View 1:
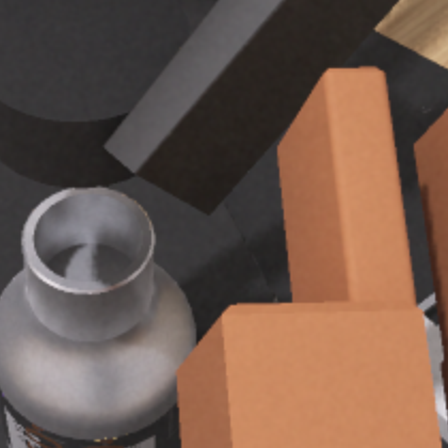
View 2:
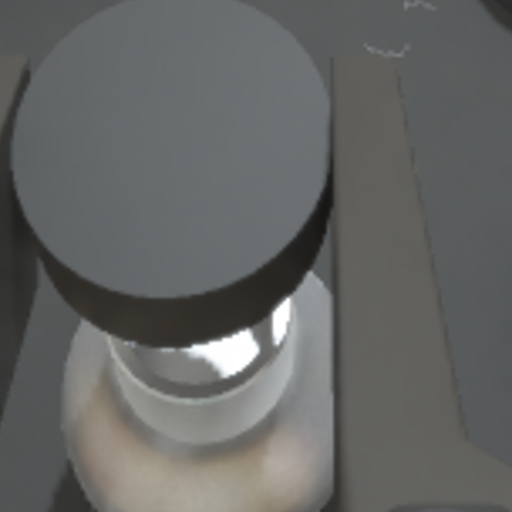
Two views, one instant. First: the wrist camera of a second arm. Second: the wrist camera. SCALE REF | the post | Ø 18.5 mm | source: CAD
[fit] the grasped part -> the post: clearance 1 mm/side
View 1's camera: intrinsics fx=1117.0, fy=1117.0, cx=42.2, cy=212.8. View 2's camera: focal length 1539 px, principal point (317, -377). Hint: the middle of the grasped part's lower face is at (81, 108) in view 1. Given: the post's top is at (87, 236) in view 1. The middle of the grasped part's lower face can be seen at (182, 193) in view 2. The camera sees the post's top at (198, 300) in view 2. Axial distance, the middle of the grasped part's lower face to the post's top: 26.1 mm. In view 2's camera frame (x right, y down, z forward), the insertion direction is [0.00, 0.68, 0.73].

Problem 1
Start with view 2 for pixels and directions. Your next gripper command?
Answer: It's lined up and straight, so slide it straight on.
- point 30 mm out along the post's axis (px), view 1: (80, 87)
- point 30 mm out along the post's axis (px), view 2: (177, 172)
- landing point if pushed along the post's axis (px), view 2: (199, 302)
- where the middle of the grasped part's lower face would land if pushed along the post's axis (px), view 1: (87, 235)
